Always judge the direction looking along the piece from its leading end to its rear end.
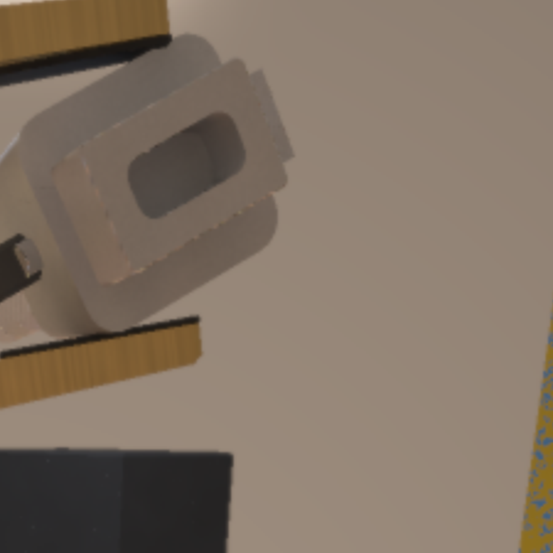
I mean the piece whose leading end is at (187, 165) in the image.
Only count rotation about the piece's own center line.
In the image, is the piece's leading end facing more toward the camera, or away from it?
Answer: toward
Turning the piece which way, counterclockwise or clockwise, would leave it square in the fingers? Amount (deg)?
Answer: clockwise, 18°
